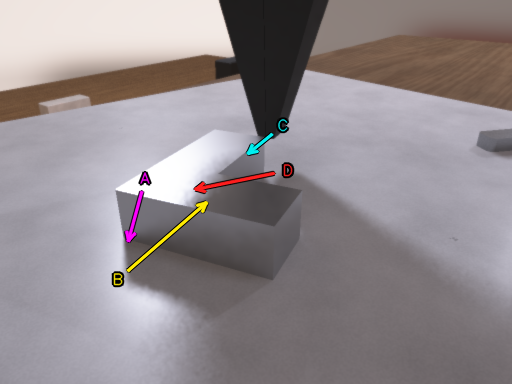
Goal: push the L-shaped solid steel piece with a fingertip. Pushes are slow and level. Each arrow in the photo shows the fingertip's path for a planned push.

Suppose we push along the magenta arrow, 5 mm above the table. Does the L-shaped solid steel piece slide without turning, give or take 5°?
No
